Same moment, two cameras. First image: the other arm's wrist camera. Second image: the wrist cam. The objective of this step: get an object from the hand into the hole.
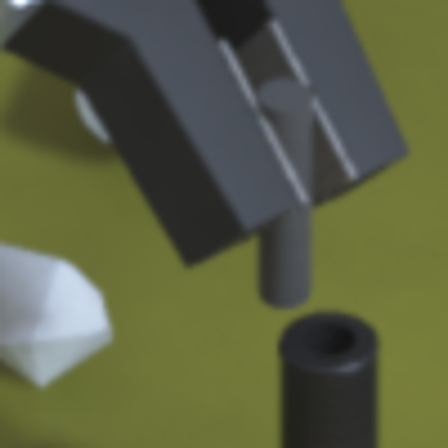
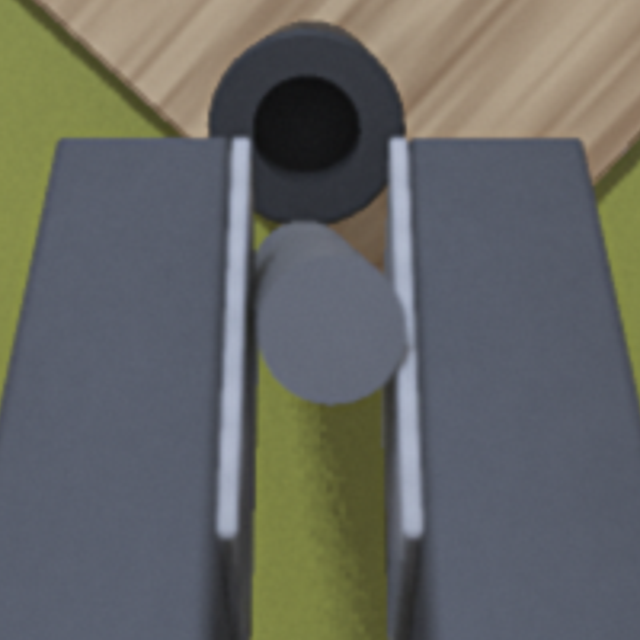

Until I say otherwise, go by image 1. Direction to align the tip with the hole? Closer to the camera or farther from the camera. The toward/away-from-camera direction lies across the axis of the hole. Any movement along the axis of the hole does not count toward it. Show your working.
Tip at (284, 292), hole at (329, 339)
Gap along the axis ≈ 2.3 mm
Pushed straight in, it lands at (284, 306)
Its miss has a component of 32.8 px farther from the camera
Scale that way ≈ 4.64 px/mm
Offset = 32.8 / 4.64 = 7.1 mm
Answer: Closer

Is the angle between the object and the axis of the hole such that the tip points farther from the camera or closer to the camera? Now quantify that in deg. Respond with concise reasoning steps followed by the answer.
If it were straight, the object would be seen about 54° from end-on
It's seen about 49° from end-on
Its back end leans 54 - 49 = 5° closer to the camera, so its tip points farther from the camera
Answer: Farther, 5°

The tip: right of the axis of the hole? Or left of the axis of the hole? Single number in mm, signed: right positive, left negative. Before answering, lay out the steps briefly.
Tip at (284, 292), hole at (329, 339)
Gap along the axis ≈ 2.3 mm
Pushed straight in, it lands at (284, 306)
Its miss has a component of 44.0 px left
Scale that way ≈ 7.75 px/mm
Offset = 44.0 / 7.75 = 5.7 mm
Answer: -5.7
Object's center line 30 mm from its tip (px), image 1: (284, 106)
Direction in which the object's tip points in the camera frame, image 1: [0.00, 0.79, 0.61]
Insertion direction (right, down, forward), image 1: [0.02, 0.85, 0.53]
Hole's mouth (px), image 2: (306, 129)
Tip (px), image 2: (303, 274)
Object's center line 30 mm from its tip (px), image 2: (330, 325)
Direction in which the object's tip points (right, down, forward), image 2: [-0.05, -0.09, 0.99]
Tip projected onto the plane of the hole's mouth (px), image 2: (304, 268)
